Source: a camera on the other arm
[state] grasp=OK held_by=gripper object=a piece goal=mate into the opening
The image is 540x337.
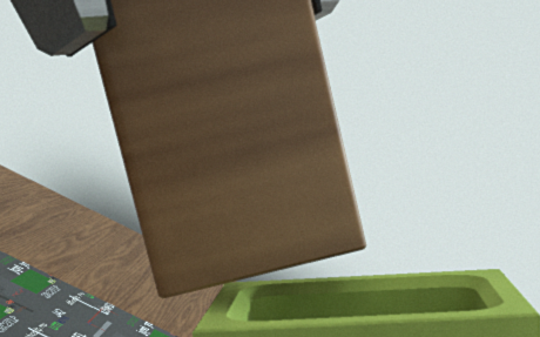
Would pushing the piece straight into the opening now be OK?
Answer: Not yet. Tilt the piece's tail end 10° to the right and 7° toward the viewer, pivoting on its tip. Twist it 10° clockwise, as seen from its tail end. Move the piece 18.2 mm to the right and 6.2 mm toward the viewer. Then slide it straight in.
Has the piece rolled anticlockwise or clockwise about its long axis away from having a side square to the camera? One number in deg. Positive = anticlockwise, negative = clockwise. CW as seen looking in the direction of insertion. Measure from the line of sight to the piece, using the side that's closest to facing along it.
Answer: +4
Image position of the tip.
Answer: (260, 272)
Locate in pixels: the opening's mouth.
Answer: (363, 295)
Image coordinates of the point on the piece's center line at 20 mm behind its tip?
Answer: (233, 163)
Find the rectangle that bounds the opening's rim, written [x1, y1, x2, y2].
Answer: [235, 275, 495, 319]
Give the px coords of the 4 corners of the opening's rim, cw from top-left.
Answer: (251, 286), (473, 275), (495, 306), (235, 319)
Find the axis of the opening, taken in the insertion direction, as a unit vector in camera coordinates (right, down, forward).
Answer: [0.06, 0.96, 0.26]
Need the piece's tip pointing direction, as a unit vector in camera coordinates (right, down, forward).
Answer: [0.23, 0.96, 0.14]
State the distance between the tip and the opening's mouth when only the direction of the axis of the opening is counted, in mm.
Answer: 4.3
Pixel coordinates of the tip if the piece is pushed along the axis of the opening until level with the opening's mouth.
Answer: (262, 295)
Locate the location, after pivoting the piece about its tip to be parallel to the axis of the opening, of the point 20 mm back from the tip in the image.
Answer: (252, 160)
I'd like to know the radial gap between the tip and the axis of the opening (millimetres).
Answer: 19.2
